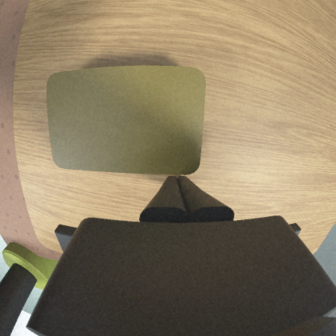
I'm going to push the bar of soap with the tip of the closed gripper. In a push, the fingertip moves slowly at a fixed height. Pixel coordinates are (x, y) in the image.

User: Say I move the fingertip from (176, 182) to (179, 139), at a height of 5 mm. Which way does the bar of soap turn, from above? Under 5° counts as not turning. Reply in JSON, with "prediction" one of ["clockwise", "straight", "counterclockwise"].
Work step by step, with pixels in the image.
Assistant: In the image, it goes mostly up.
The center of mass is at (123, 118).
The push's line passes right of the center of mass.
Pushing up, right of the center of mass, turns it counterclockwise.
Answer: {"prediction": "counterclockwise"}
